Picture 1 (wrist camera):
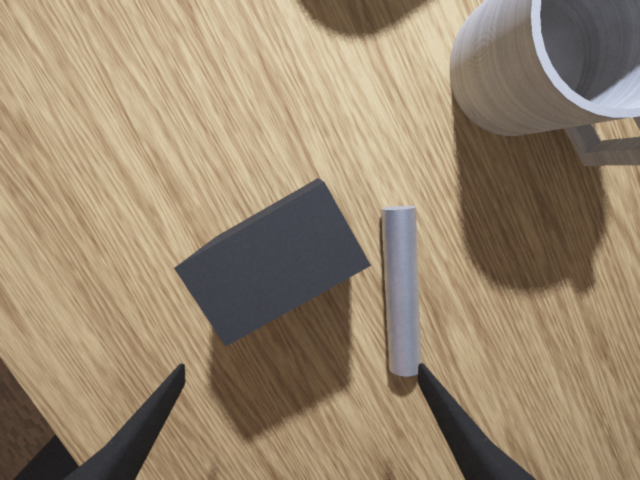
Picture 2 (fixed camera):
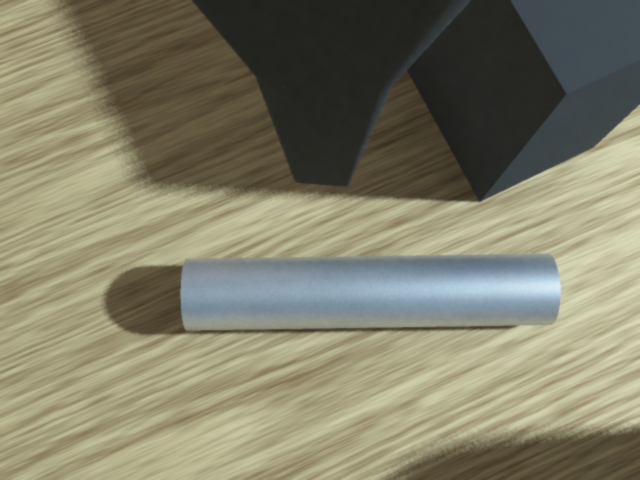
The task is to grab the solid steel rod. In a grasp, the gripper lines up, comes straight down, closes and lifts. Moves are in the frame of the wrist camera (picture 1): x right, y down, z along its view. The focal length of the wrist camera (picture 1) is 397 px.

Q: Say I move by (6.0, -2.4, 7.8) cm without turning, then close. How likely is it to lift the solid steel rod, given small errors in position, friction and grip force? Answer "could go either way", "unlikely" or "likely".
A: likely
